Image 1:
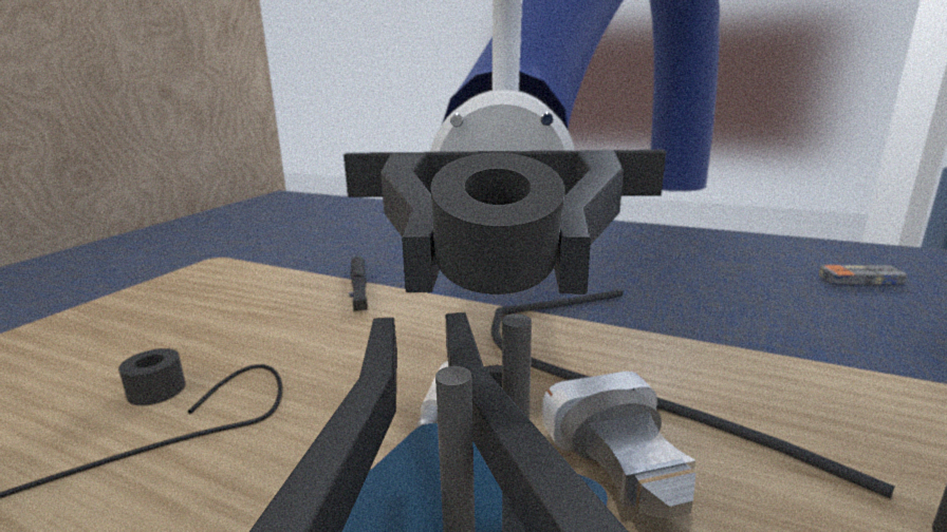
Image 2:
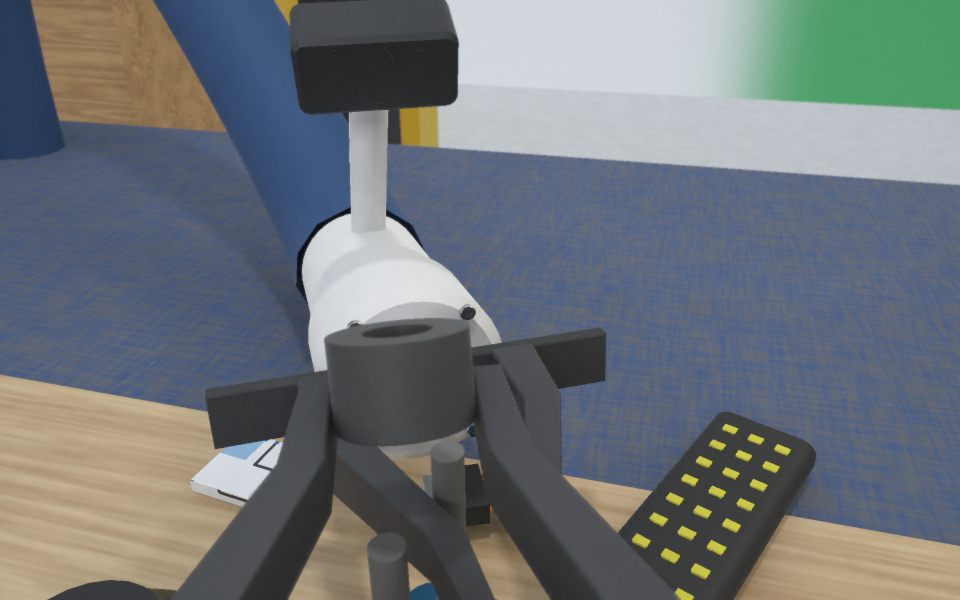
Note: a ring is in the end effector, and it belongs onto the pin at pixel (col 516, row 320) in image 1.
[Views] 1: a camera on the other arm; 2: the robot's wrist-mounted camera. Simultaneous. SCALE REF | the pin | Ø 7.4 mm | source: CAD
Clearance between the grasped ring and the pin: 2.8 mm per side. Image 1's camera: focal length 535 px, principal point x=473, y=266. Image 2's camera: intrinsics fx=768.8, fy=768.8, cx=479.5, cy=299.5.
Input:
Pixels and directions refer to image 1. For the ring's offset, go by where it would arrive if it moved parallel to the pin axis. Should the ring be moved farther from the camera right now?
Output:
Yes
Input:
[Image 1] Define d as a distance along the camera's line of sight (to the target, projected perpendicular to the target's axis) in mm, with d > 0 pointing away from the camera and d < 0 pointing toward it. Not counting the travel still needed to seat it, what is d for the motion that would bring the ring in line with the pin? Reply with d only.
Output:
9.8
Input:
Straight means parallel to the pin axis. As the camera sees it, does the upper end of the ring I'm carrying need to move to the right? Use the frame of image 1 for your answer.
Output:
No
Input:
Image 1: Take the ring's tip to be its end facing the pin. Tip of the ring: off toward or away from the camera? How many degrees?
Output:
Away, 21°
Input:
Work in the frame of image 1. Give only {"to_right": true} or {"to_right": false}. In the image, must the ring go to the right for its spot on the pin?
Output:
{"to_right": true}
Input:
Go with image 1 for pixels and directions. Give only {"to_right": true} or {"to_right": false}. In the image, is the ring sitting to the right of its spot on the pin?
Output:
{"to_right": false}
